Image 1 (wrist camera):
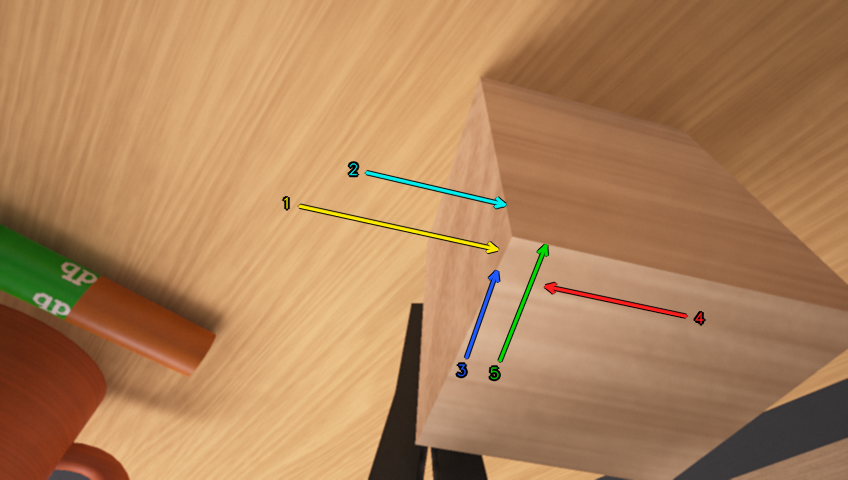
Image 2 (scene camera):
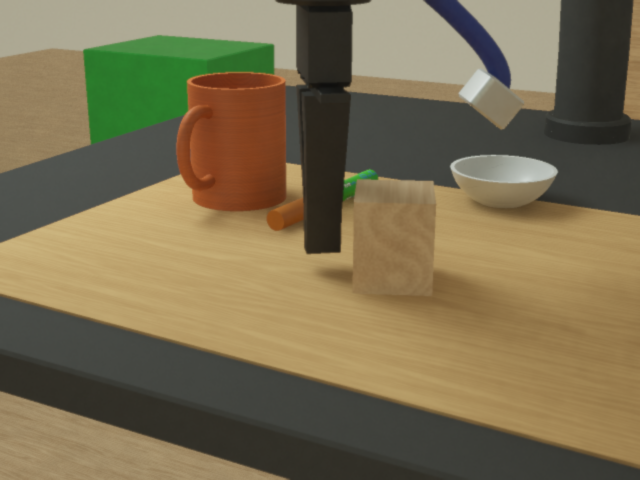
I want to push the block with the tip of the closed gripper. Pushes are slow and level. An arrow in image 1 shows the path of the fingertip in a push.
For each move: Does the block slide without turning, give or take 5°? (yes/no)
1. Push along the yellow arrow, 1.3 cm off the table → no
